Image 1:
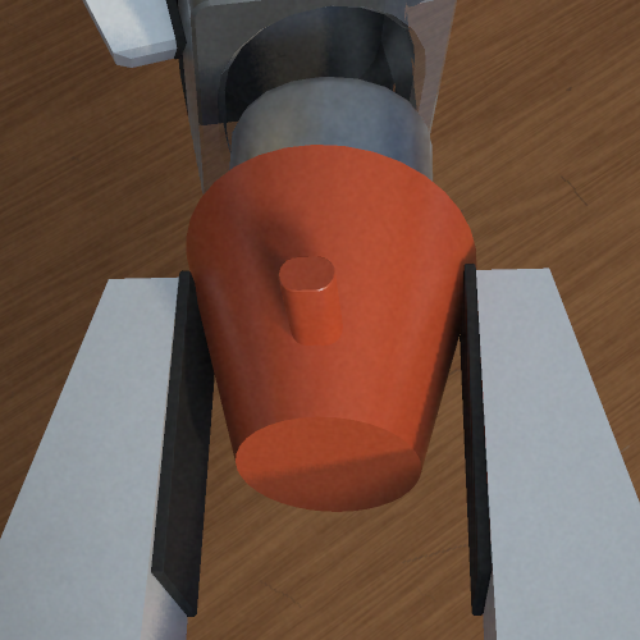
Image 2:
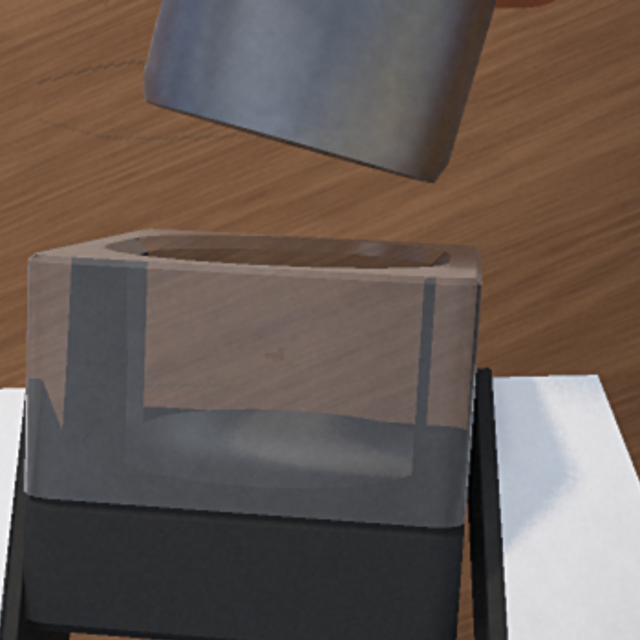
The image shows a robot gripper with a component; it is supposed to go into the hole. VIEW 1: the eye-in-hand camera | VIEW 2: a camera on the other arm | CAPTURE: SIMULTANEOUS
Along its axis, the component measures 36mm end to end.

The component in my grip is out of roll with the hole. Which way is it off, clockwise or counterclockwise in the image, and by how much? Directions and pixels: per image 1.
Counterclockwise, by 8°.
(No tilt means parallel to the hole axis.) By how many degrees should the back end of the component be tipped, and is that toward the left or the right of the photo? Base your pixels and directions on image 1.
13°, toward the right.
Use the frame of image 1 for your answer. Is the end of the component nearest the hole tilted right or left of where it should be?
right
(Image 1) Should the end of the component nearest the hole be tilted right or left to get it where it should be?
left
